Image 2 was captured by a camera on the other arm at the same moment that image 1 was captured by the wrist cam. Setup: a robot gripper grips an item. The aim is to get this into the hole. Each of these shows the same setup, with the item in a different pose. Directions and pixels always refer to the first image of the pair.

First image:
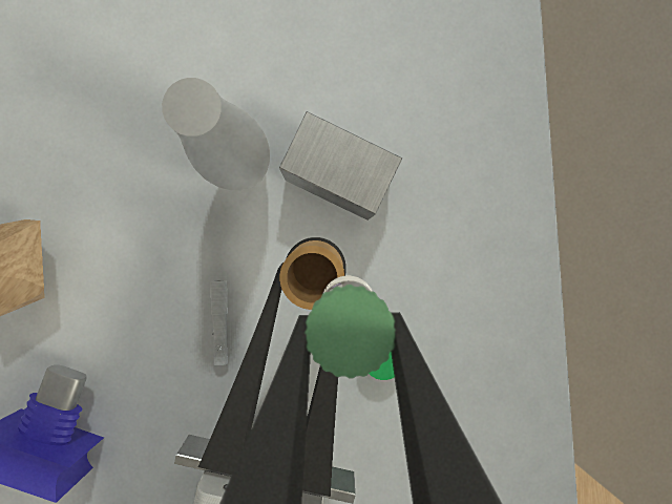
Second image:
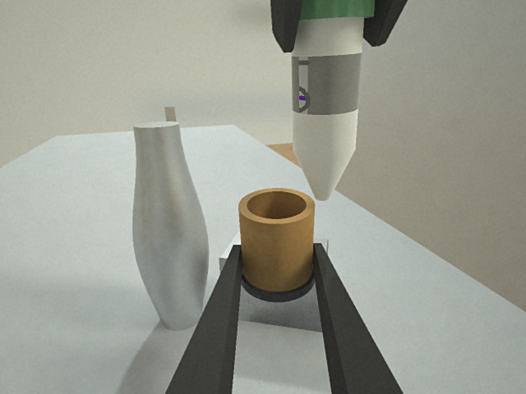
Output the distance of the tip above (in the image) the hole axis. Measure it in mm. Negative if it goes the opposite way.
-6
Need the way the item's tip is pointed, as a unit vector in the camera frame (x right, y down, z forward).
[0.02, -0.08, 1.00]

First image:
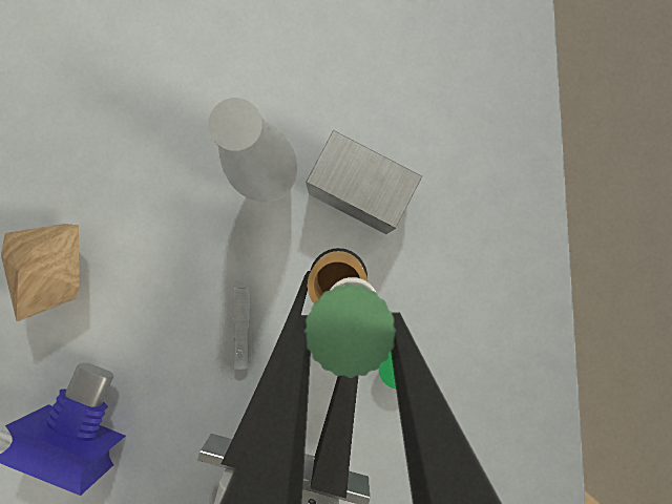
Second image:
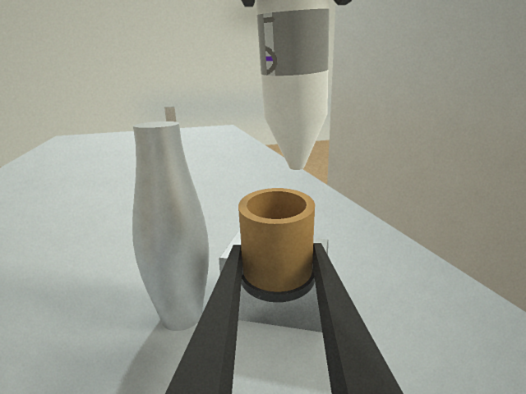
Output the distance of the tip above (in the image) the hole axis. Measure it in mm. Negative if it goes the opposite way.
-3
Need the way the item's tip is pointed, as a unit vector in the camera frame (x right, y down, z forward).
[0.06, -0.06, 1.00]

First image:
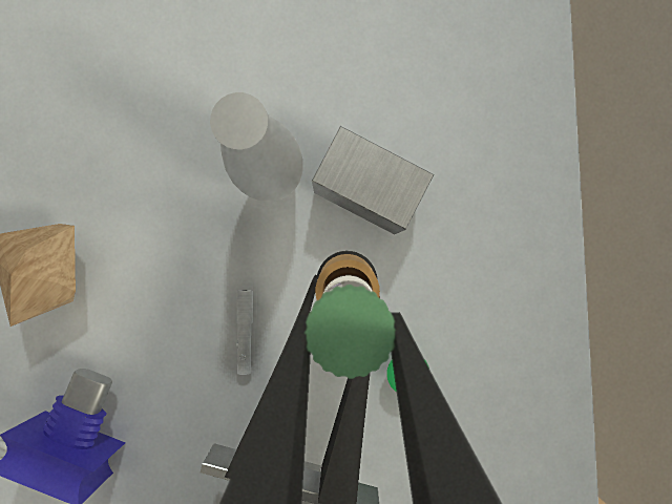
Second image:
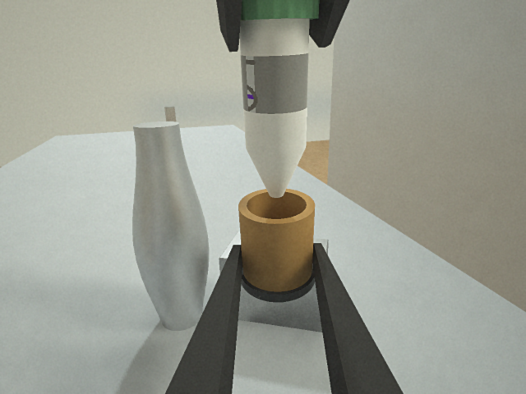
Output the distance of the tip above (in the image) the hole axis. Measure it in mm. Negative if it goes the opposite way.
0
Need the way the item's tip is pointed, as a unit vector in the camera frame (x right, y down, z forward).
[0.02, -0.08, 1.00]

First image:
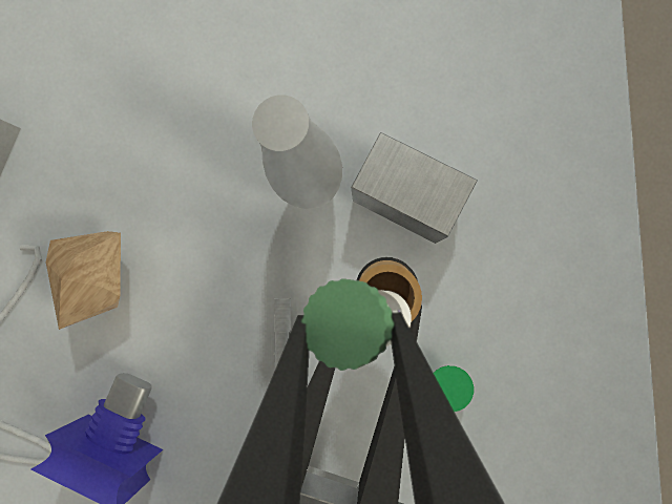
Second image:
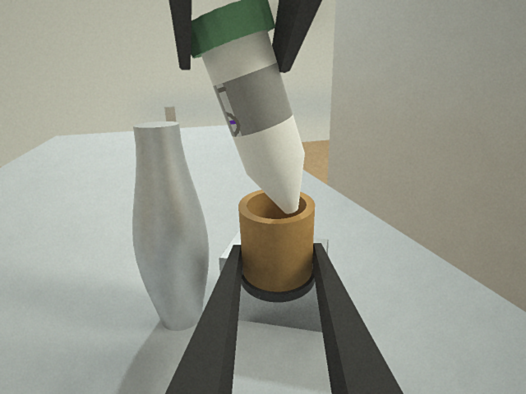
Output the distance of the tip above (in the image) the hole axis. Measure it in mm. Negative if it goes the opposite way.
-8
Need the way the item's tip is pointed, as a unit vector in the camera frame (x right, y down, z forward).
[0.36, 0.10, 0.93]
